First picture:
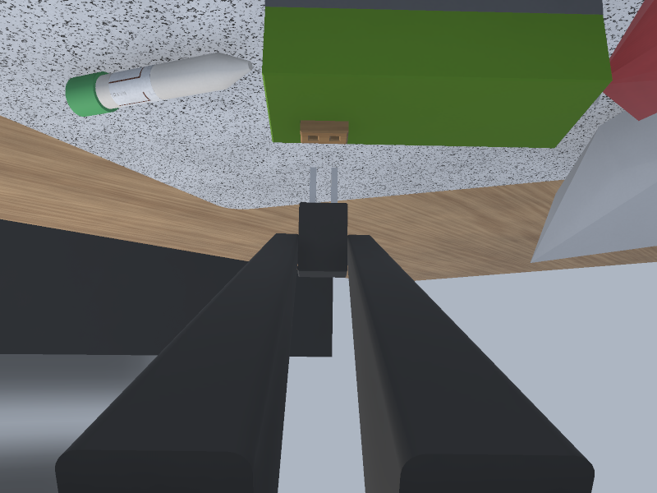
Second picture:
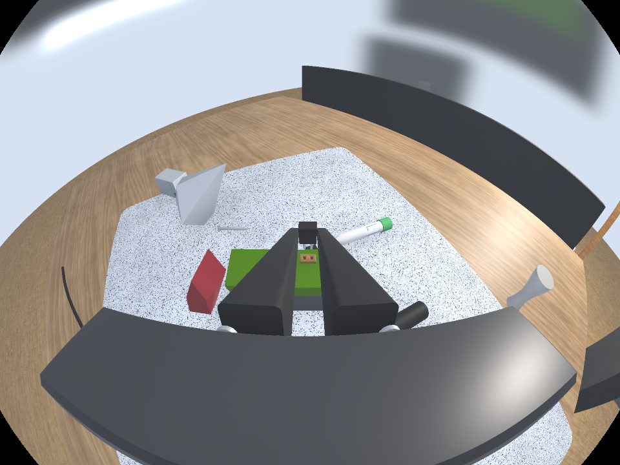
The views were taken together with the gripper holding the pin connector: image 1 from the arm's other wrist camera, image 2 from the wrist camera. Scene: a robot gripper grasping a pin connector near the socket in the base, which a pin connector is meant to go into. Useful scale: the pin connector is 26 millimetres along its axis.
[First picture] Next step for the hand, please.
Shift the pin connector 4 mm towards the camera. Then guide it straight in.
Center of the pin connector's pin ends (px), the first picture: x=323, y=168
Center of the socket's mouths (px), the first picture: x=324, y=138
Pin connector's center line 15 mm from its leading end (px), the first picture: x=323, y=227
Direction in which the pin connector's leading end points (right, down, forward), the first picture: [0.01, -0.96, 0.29]
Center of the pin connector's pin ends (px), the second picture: x=307, y=248
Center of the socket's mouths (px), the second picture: x=308, y=257
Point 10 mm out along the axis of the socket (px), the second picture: x=307, y=250
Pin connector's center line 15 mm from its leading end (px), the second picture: x=307, y=235
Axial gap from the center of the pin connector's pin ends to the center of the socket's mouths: 6 mm
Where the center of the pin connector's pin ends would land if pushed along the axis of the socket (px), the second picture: x=307, y=252
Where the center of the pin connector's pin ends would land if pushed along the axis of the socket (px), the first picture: x=324, y=146
